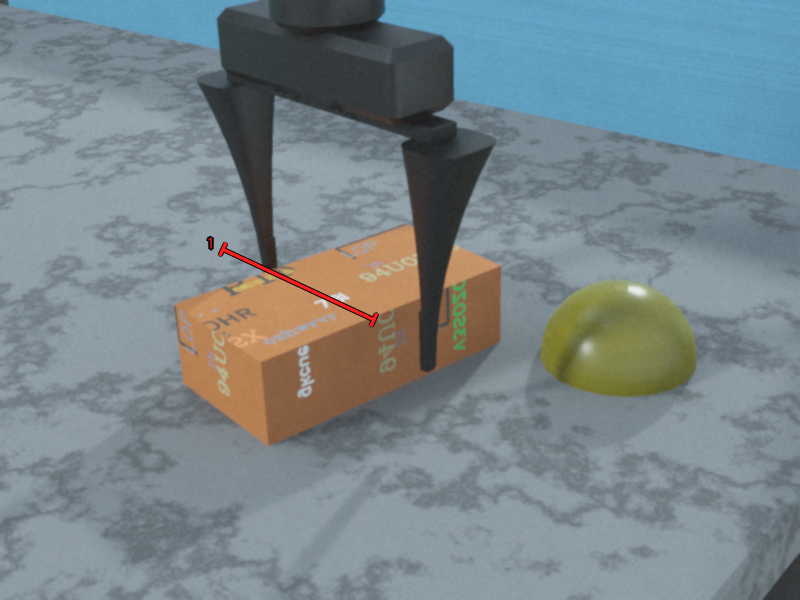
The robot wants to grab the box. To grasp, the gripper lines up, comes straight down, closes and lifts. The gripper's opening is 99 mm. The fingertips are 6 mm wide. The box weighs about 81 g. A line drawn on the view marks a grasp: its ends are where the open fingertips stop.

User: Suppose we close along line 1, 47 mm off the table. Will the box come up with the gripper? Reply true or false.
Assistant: false
